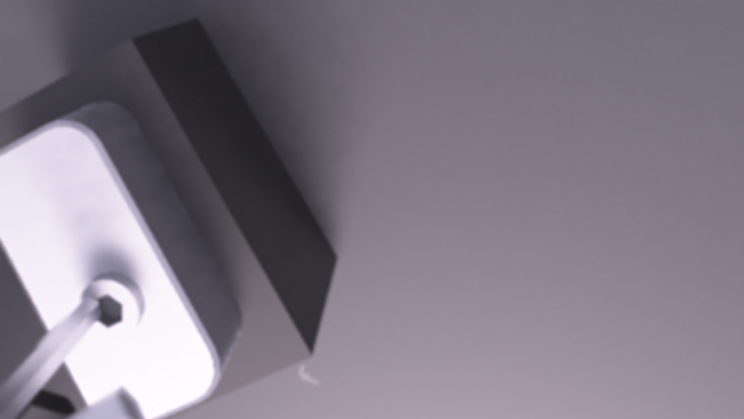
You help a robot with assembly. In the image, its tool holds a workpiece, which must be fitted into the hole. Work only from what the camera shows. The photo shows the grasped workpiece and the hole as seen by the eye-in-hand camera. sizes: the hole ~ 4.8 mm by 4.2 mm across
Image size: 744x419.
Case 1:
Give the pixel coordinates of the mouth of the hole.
(107, 311)
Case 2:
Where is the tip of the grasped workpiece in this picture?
(88, 309)
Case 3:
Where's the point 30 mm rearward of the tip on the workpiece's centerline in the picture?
(29, 375)
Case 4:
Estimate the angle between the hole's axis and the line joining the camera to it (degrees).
21.0°
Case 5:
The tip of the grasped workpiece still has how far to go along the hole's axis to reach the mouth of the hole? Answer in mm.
1.7 mm
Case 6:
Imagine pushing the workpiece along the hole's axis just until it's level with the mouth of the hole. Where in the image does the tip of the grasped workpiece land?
(91, 306)
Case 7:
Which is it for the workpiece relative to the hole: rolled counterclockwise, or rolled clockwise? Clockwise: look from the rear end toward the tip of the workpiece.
counterclockwise
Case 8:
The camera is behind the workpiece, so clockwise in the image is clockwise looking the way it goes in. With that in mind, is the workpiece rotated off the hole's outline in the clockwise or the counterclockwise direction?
It's rotated off in the counterclockwise direction.
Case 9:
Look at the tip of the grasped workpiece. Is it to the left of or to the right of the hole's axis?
left
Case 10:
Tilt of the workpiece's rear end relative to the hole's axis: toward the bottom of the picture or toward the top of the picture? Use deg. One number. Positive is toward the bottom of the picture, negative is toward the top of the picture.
-0.5
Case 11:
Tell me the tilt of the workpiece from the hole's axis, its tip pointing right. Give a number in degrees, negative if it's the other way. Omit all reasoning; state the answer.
-0.7
